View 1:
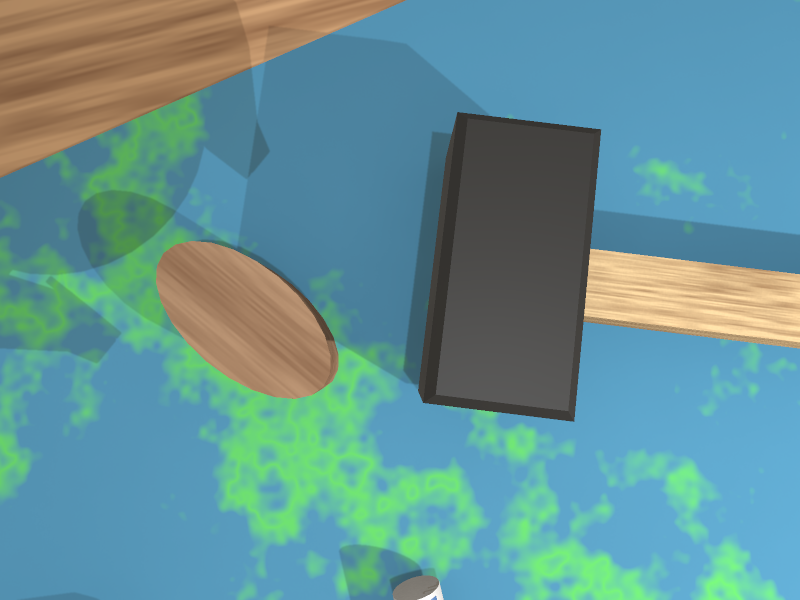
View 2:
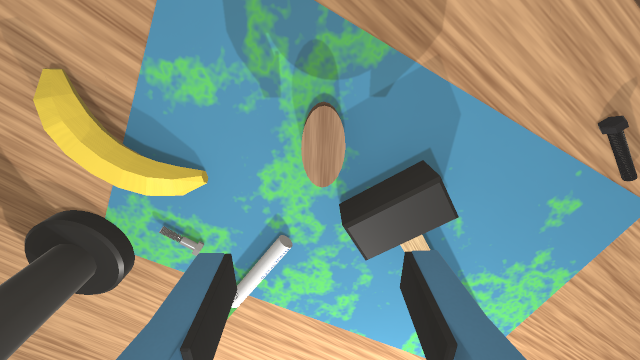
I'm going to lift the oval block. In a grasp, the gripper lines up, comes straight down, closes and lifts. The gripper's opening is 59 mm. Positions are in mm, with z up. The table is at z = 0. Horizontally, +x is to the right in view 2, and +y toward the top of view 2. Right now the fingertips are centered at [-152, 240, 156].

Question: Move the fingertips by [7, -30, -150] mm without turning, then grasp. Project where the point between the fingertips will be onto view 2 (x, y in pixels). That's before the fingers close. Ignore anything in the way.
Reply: [325, 179]

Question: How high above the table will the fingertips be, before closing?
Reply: 6 mm

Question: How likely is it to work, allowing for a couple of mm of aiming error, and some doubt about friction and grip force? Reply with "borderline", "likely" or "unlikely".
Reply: borderline

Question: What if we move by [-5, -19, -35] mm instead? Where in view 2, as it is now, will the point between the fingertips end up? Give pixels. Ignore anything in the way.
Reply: [309, 252]
